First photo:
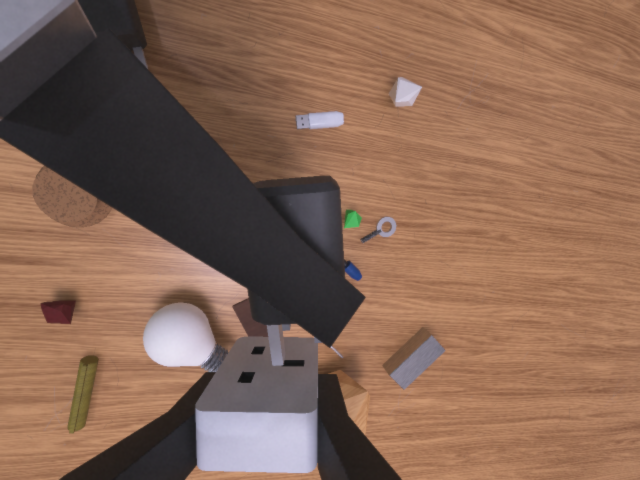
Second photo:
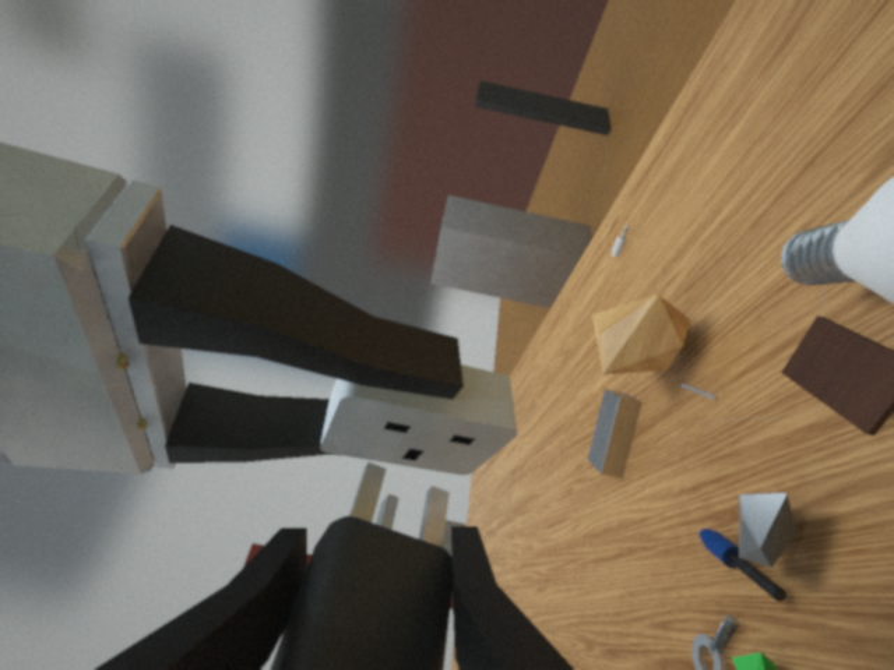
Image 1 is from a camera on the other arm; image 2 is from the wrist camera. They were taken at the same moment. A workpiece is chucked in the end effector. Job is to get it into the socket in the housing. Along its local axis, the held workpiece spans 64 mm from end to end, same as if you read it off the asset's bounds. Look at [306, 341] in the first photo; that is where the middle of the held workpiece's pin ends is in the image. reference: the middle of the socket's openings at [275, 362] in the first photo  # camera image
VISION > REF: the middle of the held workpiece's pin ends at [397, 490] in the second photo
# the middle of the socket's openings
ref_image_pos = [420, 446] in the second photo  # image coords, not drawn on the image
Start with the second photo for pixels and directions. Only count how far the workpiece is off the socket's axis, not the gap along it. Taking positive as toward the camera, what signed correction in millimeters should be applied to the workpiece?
+12 mm
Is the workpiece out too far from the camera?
Yes
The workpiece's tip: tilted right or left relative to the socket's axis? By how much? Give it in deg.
9 degrees right
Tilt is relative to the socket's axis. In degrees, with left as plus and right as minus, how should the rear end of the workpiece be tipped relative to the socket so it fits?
-9°
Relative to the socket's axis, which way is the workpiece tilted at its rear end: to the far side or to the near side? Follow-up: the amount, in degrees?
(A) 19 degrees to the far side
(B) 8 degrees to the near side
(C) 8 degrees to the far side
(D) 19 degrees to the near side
B
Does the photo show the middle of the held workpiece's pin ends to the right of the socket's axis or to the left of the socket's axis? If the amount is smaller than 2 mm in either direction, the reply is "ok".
Left
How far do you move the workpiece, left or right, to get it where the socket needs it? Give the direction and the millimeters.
7 mm right
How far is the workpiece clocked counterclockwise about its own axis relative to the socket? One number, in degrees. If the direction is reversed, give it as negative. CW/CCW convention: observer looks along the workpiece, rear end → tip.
-1
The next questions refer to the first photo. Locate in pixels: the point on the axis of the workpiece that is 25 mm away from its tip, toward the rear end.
[300, 284]
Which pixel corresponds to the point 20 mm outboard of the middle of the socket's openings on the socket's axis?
[275, 316]
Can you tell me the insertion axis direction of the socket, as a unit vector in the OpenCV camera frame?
[-0.01, 1.00, 0.08]
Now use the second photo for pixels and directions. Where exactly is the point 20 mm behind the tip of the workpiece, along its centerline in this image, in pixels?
[382, 553]
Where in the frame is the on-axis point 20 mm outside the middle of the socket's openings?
[417, 508]
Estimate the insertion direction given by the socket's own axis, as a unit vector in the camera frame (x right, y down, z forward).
[0.01, -0.76, 0.65]
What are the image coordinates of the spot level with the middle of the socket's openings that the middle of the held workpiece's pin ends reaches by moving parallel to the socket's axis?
[399, 459]
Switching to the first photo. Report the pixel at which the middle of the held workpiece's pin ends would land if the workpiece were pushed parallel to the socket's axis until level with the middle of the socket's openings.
[306, 367]
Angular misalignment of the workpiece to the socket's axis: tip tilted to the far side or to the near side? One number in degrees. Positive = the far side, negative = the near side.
10
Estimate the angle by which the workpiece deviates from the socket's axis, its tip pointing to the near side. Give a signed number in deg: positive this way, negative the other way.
-10
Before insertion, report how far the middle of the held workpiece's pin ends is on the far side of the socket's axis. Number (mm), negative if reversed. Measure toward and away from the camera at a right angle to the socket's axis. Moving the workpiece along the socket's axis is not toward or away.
-4
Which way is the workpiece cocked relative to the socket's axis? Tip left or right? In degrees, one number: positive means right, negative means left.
6
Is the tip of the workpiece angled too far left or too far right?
Too far right
